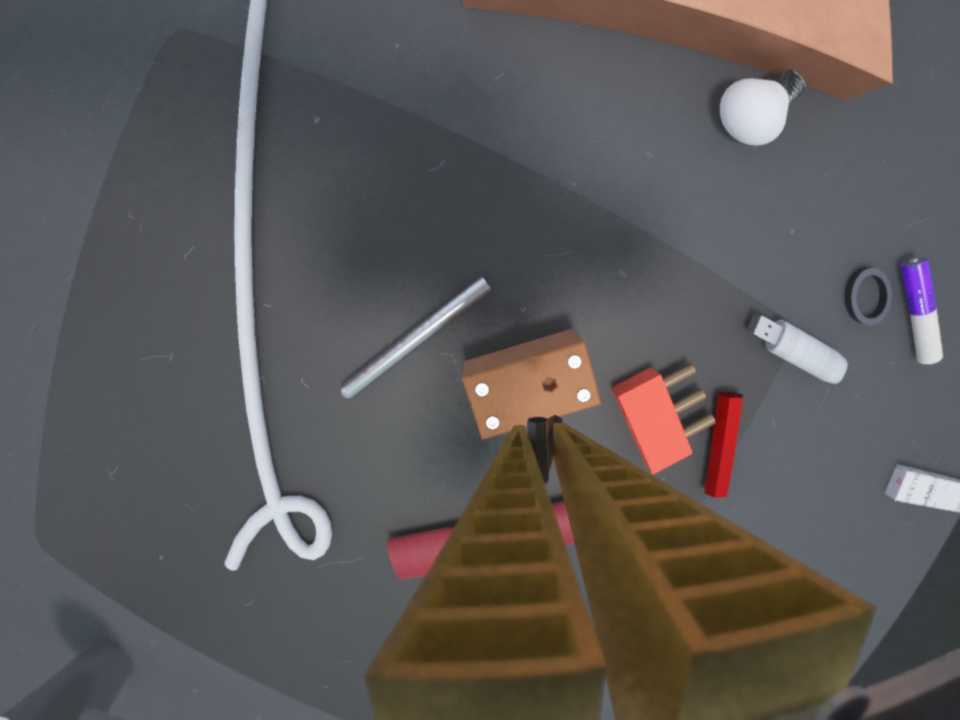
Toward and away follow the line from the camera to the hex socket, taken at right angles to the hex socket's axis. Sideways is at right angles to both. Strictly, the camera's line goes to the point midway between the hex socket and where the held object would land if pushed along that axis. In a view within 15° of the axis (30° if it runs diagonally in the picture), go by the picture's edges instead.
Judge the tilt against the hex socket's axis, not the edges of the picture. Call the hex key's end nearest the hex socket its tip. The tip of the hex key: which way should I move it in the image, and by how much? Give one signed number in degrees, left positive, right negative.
12.4°
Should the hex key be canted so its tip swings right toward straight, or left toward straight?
Left
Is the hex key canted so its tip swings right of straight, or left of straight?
Right
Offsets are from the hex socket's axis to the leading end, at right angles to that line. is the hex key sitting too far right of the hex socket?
no
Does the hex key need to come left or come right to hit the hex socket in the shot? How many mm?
Right, 3.1 mm
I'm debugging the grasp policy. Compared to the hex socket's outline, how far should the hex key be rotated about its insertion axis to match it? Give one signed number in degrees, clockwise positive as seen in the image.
-13.9°
